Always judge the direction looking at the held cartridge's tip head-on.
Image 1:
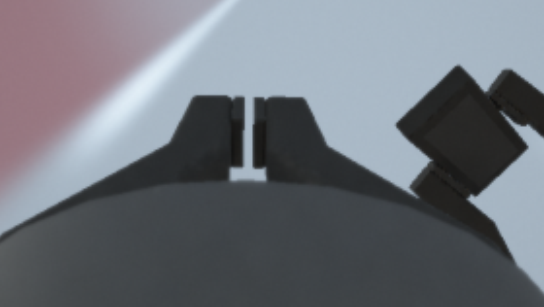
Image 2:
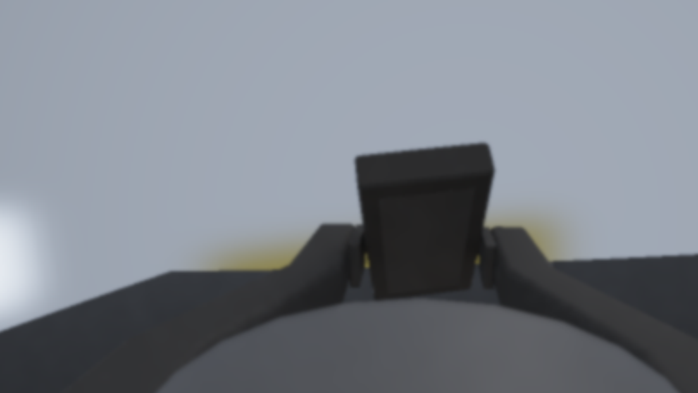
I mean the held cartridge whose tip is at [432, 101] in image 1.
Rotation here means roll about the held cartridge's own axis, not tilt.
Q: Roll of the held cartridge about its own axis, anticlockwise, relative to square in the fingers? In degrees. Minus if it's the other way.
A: -9

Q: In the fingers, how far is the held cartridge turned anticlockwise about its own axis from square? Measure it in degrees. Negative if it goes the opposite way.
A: -9

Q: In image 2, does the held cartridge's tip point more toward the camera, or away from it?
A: away

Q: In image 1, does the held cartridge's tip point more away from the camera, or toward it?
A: toward
